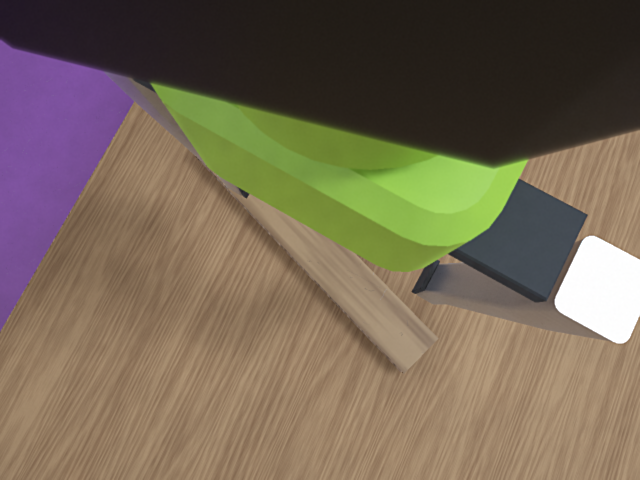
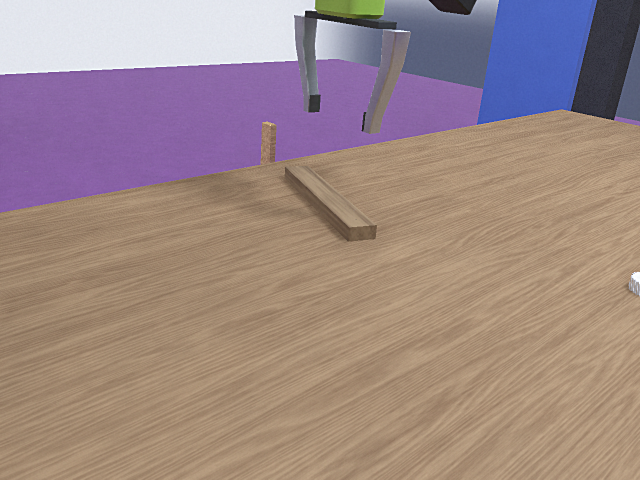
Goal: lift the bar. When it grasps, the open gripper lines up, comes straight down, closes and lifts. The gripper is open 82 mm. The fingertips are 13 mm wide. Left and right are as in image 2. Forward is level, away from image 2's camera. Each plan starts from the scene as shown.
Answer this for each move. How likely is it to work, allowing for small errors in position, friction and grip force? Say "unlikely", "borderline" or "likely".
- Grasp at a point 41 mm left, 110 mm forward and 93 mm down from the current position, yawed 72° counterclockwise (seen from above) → borderline
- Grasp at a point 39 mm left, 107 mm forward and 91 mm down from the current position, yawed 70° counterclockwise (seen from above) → likely
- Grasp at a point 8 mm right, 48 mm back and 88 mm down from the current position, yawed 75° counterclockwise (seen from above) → likely
